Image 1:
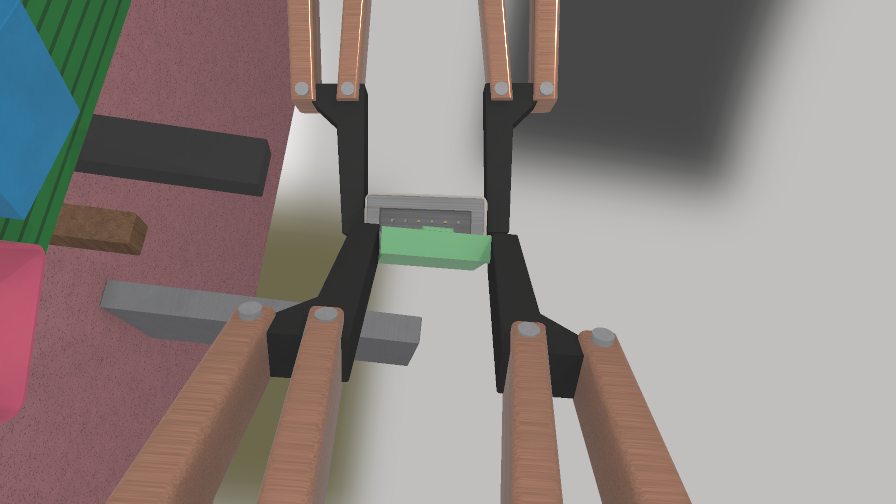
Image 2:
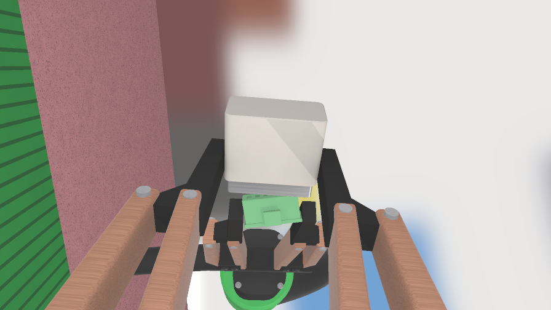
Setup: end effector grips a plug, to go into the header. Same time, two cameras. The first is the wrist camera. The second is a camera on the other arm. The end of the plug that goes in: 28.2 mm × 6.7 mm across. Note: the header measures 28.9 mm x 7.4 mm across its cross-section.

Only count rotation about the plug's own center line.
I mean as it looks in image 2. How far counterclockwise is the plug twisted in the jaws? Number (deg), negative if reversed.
-2
